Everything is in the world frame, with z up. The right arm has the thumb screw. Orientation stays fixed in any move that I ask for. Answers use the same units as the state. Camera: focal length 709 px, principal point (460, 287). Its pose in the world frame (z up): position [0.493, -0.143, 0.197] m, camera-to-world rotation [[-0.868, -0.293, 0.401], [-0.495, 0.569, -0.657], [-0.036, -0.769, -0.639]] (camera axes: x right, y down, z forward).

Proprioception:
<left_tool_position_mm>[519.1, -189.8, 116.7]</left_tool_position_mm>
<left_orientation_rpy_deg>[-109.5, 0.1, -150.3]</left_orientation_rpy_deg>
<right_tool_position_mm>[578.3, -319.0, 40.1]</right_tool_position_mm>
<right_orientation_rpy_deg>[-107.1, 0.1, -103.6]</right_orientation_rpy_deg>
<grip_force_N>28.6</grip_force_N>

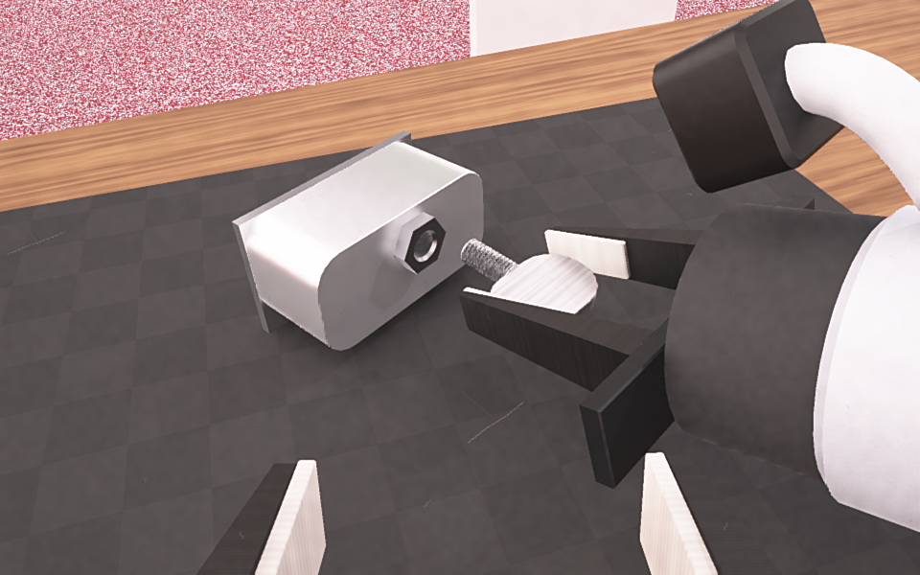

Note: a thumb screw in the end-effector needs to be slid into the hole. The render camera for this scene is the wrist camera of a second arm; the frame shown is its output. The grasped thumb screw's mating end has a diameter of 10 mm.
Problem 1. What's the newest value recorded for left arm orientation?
[-109.5, 0.1, -150.3]
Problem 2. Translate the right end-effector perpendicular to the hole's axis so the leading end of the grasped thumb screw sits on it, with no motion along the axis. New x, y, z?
[579.3, -313.9, 37.0]
